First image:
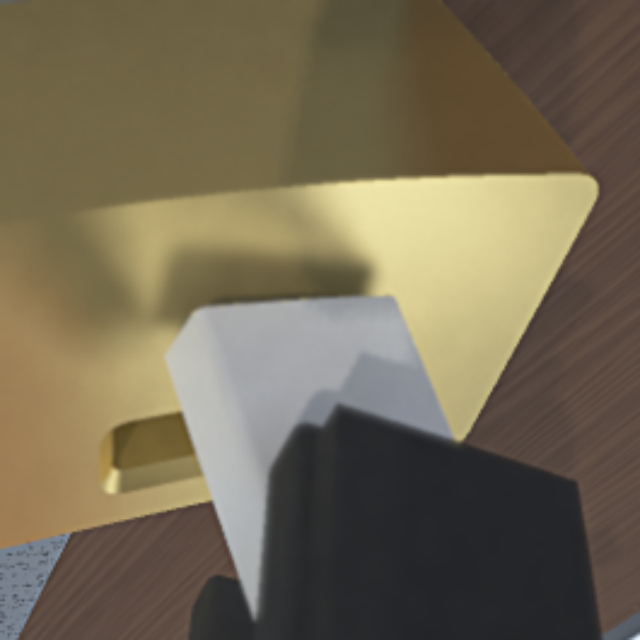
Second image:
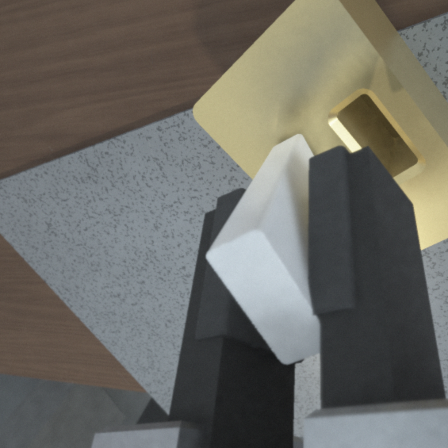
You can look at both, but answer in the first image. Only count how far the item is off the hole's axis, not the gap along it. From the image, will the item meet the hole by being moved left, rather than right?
Yes
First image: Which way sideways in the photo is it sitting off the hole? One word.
right
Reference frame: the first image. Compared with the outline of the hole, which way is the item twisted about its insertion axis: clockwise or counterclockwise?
It's twisted clockwise.
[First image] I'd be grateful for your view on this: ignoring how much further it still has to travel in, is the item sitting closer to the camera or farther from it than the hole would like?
closer
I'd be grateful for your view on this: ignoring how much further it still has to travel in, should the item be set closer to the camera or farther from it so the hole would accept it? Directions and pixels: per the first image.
farther
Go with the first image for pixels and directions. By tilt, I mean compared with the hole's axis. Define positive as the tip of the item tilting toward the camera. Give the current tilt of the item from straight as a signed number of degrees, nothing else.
14
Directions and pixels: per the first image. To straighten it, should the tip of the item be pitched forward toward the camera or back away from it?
The tip should be pitched back away from the camera.
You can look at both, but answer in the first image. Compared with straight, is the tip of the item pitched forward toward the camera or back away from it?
The tip is pitched forward toward the camera.
